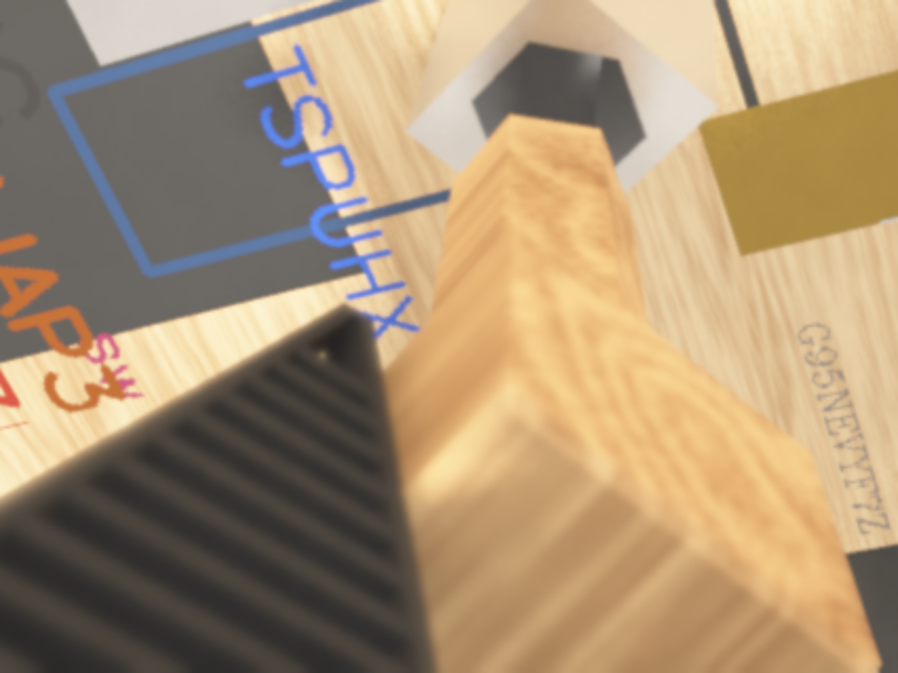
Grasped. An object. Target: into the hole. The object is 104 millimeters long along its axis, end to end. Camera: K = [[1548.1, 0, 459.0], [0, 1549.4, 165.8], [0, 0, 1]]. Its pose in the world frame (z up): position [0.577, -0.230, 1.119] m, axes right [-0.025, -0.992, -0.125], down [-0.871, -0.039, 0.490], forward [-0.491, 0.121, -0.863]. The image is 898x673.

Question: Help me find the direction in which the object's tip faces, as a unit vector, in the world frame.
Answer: [-0.19, 0.08, -0.98]

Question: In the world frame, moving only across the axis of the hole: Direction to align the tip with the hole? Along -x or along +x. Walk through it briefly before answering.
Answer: Move right ≈ 0.7 mm, along [-0.13, -0.99, 0.00]
Move farther from the camera ≈ -4.7 mm, along [-0.99, 0.13, 0.00]
x: 0.7 × -0.13 + -4.7 × -0.99 = 4.6 mm
Answer: +x

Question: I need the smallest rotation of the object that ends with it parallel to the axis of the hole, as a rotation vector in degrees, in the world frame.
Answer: [-4, -11, 0]

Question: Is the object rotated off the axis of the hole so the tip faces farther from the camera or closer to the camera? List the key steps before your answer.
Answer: If it were straight, the object would be seen about 31° from end-on
It's seen about 20° from end-on
Its rear end leans 31 - 20 = 11° closer to the camera, so its tip points farther from the camera
Answer: Farther

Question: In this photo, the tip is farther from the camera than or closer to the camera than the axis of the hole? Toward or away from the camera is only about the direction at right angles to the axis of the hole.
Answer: Farther

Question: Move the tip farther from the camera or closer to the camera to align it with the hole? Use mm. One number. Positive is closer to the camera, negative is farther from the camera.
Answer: +4.7

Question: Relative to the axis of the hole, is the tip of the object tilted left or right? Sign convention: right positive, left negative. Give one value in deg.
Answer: -3

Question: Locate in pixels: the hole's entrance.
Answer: [558, 119]

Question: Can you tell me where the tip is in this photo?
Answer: [541, 195]

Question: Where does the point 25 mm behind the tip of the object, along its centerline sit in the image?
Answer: [541, 266]

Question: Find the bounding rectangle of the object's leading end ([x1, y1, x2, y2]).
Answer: [457, 116, 626, 272]

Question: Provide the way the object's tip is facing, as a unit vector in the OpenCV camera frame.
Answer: [0.05, -0.32, 0.95]

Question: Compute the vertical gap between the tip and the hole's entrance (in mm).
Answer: 13.6

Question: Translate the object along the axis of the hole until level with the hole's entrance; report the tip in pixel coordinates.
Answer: [549, 147]

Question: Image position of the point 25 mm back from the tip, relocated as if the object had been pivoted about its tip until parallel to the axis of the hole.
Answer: [525, 301]

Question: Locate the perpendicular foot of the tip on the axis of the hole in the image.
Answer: [551, 166]
